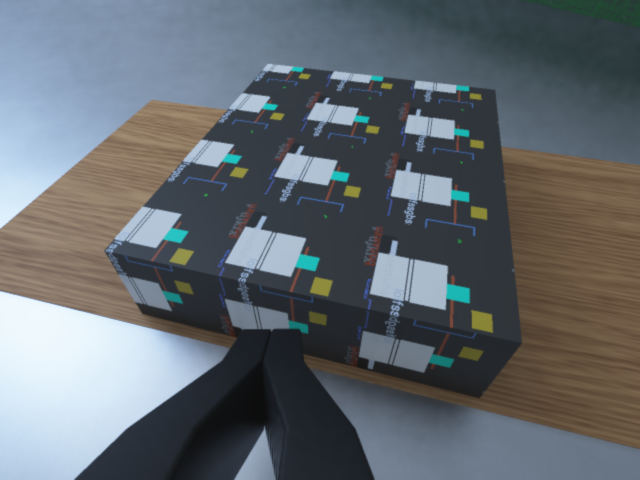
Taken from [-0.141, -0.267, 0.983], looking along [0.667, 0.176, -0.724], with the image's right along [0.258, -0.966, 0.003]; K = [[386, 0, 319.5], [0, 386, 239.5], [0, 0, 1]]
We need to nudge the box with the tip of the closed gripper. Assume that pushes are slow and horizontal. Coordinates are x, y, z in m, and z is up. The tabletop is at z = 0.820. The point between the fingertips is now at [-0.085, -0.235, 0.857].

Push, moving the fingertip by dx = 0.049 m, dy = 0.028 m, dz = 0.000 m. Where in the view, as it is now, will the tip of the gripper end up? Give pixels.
[250, 244]

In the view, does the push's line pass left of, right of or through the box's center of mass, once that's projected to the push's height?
Left of it

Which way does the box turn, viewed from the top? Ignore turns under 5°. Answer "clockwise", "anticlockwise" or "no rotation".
clockwise

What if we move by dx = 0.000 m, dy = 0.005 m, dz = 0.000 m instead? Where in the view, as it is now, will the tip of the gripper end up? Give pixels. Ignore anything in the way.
[259, 356]
